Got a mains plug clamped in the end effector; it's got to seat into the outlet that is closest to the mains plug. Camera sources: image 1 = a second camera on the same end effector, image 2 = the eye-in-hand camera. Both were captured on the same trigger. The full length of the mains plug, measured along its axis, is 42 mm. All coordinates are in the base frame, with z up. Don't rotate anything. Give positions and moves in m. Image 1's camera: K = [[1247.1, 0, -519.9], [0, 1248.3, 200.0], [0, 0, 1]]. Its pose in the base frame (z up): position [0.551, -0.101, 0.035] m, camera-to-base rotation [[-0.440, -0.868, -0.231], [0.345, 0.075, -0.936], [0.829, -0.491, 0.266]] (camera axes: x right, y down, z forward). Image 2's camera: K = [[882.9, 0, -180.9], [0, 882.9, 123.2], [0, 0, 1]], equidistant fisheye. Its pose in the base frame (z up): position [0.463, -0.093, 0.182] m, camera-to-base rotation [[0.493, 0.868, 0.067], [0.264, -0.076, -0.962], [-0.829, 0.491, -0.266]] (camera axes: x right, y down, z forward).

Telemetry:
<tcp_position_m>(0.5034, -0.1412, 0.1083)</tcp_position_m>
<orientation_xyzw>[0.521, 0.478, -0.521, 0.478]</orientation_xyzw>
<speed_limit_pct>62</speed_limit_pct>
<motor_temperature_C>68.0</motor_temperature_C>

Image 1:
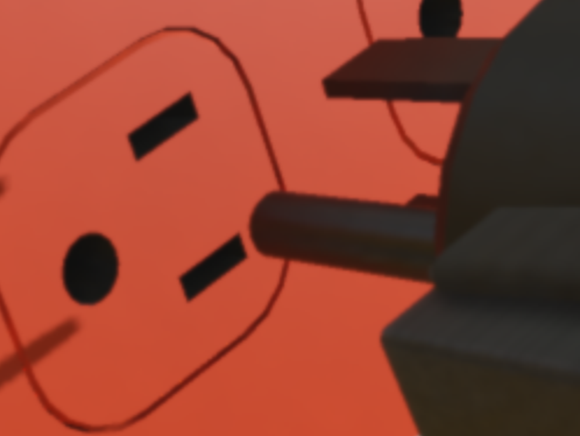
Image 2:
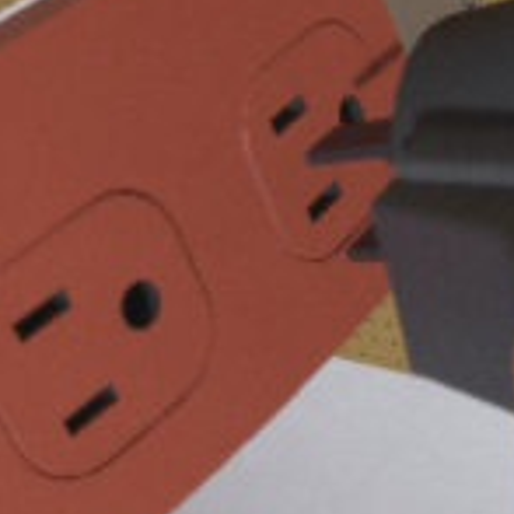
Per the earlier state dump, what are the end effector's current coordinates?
(0.5034, -0.1412, 0.1083)
